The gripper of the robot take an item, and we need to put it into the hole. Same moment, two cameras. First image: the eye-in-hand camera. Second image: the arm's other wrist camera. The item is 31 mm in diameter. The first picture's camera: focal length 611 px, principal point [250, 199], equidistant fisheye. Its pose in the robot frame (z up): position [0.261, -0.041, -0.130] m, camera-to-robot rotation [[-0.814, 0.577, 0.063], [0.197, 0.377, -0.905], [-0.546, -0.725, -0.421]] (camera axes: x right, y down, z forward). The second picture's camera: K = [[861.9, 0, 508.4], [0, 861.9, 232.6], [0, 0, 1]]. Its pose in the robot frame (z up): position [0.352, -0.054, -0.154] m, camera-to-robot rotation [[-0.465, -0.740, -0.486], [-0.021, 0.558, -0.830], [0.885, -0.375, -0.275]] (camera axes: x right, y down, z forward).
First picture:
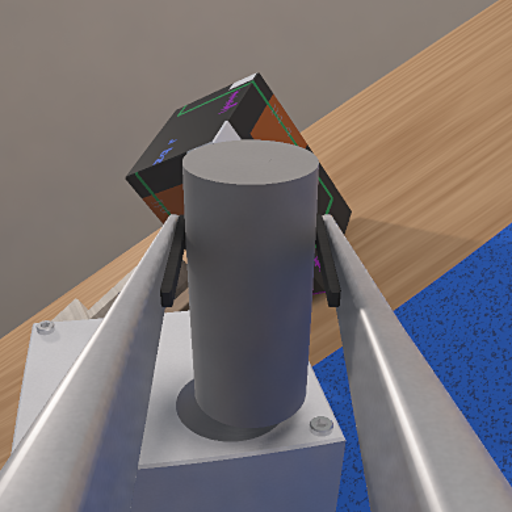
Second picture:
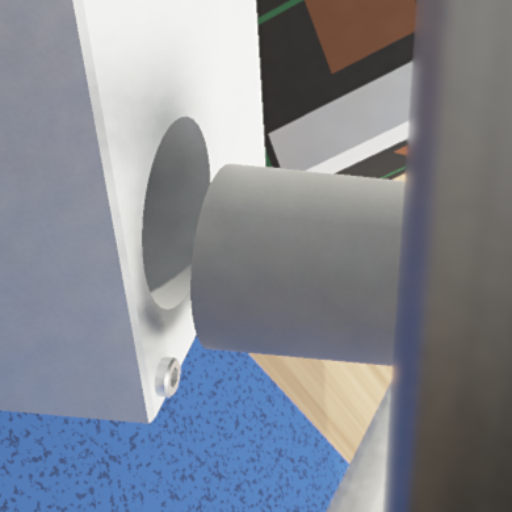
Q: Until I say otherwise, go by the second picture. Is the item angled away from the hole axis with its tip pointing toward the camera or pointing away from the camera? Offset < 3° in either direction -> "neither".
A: neither

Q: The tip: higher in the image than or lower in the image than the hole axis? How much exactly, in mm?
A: Lower, 6.4 mm

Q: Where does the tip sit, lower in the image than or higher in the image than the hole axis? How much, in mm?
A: Lower, 6.4 mm

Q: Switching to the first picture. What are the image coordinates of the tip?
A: [250, 389]

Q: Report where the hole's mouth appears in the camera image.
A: [231, 402]

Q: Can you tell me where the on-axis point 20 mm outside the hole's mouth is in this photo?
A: [230, 348]

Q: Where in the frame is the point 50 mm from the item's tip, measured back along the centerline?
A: [250, 227]

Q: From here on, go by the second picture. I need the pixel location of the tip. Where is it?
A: [222, 255]

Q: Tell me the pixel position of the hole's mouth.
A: [180, 213]

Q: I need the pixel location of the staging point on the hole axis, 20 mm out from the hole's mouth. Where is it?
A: [300, 225]

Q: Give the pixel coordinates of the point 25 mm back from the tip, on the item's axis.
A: [372, 270]

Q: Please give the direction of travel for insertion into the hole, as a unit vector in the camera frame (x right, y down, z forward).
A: [-0.99, -0.10, -0.04]

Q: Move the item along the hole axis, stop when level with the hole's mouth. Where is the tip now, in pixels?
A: [174, 251]

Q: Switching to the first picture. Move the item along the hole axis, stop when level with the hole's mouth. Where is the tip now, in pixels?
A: [250, 410]
